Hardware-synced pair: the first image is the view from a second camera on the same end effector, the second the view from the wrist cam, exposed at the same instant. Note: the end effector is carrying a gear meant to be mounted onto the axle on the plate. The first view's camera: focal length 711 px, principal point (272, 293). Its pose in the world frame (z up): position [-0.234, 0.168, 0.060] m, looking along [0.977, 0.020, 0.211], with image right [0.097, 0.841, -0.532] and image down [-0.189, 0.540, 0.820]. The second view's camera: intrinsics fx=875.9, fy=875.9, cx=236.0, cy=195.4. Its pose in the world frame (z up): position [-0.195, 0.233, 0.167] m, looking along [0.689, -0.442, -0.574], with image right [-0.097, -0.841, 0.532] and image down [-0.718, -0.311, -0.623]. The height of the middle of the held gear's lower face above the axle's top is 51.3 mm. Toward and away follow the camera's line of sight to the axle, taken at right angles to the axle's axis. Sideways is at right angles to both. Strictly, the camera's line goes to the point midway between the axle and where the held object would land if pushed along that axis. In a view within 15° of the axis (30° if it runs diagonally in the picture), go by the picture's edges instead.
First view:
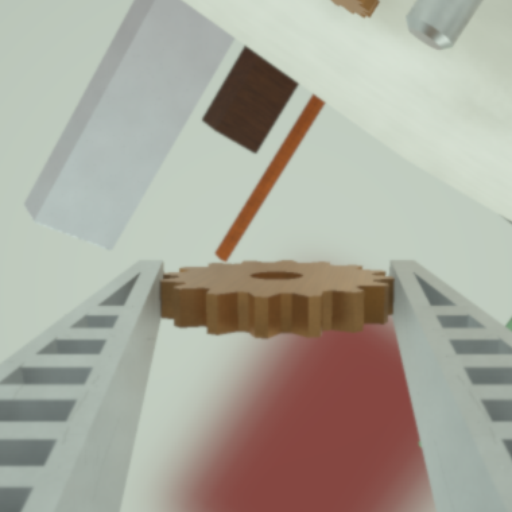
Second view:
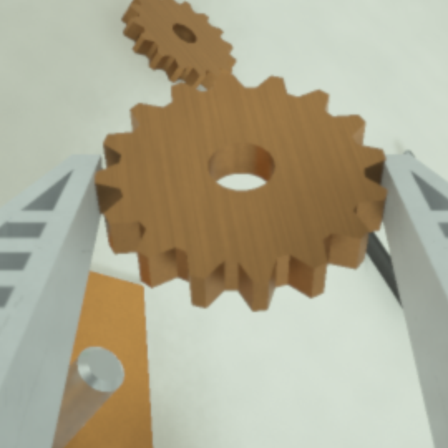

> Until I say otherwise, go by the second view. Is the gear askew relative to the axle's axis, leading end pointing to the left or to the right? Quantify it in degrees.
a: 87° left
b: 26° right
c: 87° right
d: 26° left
b

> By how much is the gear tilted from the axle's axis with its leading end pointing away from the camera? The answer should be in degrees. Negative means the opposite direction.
20

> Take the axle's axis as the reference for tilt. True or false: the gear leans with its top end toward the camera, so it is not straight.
True

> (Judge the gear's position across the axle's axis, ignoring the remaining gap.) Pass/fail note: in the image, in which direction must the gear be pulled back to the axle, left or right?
Right
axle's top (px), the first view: (424, 38)
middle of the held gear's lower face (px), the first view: (276, 275)
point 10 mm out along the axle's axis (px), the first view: (393, 87)
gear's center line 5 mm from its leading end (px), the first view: (276, 300)
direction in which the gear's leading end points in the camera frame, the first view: [0.00, -0.98, -0.18]
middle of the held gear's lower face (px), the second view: (241, 196)
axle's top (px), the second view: (104, 364)
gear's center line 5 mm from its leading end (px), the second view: (241, 175)
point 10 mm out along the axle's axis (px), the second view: (128, 337)
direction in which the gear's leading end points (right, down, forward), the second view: [0.00, 0.69, 0.73]
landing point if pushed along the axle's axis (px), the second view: (101, 360)
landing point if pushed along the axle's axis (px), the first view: (427, 41)

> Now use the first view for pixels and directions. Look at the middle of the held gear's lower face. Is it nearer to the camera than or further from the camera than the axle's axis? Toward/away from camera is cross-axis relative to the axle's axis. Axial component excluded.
further

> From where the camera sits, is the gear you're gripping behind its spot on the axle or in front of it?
Behind

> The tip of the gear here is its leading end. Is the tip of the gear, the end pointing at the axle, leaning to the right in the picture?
No

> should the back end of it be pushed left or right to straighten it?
left
